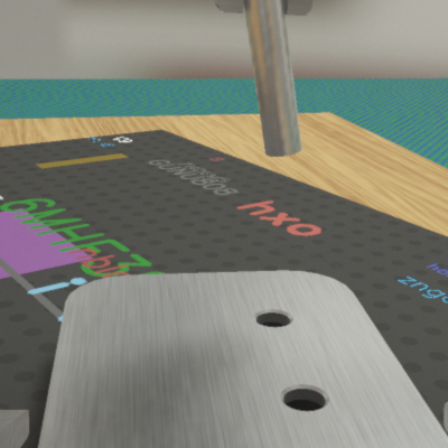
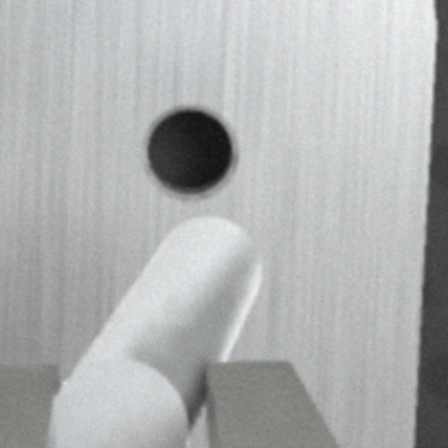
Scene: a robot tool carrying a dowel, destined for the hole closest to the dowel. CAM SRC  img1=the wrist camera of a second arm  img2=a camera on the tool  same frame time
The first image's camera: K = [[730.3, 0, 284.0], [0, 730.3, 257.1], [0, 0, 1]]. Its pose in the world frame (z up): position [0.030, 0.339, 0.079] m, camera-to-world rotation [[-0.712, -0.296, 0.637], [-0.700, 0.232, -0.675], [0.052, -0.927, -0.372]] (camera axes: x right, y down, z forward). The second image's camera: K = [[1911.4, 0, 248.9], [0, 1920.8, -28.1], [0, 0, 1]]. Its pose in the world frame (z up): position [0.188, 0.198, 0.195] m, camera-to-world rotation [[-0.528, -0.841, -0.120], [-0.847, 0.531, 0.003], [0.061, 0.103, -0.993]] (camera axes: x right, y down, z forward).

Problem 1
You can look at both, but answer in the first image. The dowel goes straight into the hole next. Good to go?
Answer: Not yet. Tilt the dowel's back end 10 degrees right and 2 degrees away from the camera, pivoting on its leading end. Shift the dowel 0.7 mm away from the camera. Then slide it straight in.
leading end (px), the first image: (283, 151)
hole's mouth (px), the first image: (273, 318)
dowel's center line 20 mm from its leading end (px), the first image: (272, 67)
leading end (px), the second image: (209, 268)
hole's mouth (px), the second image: (190, 153)
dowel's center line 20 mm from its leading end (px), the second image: (170, 337)
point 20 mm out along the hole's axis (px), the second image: (196, 194)
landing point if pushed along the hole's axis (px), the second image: (192, 160)
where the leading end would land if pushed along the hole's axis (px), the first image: (274, 319)
